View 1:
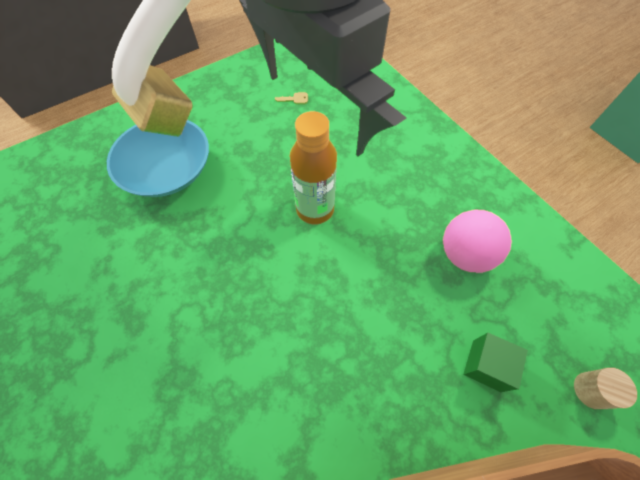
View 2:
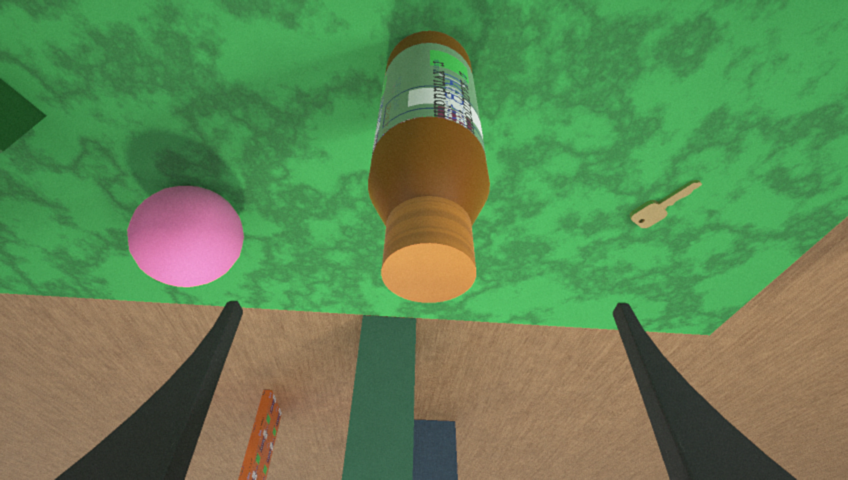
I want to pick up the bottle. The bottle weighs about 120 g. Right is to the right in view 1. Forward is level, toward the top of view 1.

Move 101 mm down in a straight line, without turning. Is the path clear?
No.
